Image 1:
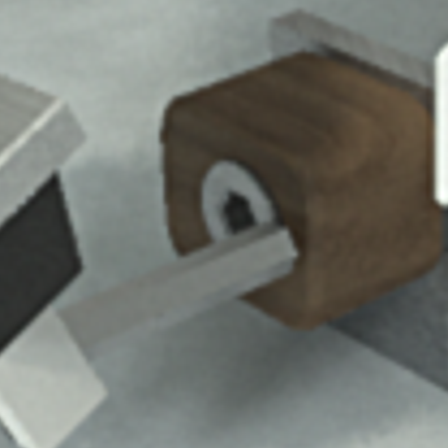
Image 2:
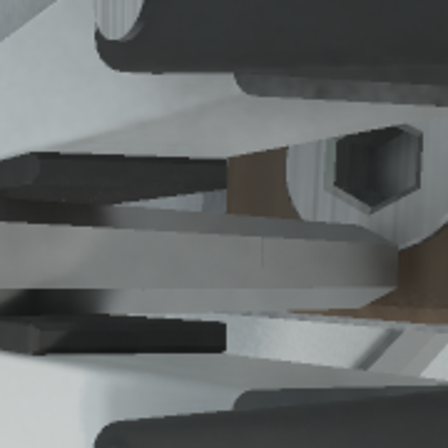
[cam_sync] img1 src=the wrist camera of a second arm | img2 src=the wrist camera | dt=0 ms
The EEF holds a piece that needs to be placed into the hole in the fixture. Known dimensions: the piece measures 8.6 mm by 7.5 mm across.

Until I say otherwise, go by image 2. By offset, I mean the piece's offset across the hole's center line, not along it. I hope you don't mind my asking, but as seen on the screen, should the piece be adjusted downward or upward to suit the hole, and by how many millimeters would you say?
Upward, 10.9 mm

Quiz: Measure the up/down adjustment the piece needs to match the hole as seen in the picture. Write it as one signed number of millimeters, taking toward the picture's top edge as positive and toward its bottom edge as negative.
+10.9 mm

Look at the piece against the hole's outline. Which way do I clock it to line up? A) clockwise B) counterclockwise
A
